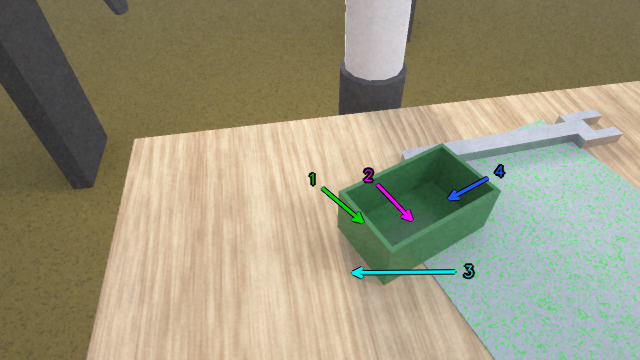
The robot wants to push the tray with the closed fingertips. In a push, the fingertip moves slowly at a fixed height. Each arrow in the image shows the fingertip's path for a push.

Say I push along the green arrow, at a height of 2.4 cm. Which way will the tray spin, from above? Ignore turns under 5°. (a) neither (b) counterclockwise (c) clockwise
b
